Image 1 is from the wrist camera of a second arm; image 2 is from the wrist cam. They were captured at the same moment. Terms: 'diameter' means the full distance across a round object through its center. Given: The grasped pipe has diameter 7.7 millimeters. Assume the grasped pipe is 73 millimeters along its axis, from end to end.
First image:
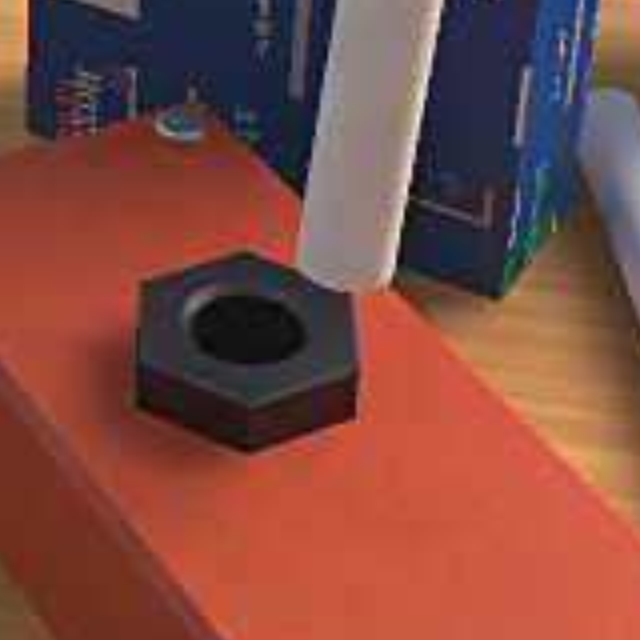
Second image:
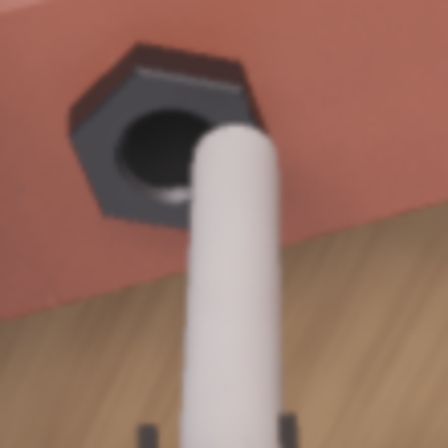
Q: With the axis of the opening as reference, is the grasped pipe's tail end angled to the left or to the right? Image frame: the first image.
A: Right
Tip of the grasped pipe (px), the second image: [236, 162]
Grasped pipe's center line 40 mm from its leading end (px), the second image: [232, 419]
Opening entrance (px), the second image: [171, 155]
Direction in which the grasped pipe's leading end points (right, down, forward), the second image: [-0.10, -0.51, 0.86]
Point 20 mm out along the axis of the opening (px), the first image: [261, 122]
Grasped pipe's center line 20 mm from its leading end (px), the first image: [381, 47]
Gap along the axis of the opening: 10.0 mm
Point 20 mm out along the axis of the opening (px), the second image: [170, 277]
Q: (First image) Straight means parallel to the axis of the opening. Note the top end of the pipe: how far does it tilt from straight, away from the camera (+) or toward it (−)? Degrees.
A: 3°
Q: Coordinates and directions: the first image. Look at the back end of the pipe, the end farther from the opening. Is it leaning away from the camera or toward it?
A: Away
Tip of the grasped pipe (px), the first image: [344, 263]
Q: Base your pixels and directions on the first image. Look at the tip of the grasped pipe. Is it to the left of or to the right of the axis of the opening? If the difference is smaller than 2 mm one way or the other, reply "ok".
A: Right
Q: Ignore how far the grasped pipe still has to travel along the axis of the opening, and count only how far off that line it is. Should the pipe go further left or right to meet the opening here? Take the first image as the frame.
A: left
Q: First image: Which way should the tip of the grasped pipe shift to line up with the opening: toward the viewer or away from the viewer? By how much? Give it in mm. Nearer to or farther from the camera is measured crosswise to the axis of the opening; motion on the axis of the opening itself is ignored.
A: Away, 4.1 mm
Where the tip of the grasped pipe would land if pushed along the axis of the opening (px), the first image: [334, 362]
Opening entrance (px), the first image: [247, 322]
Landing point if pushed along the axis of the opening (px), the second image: [234, 105]
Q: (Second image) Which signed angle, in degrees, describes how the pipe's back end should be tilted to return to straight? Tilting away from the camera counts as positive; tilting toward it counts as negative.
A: +4°
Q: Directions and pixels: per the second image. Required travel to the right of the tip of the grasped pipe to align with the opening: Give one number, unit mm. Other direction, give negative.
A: -6.1
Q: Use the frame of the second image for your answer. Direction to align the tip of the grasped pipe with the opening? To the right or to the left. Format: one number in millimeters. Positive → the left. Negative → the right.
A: 6.1
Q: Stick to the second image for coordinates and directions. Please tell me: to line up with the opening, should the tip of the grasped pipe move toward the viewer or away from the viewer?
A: Away
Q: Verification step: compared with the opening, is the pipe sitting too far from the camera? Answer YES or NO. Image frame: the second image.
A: NO
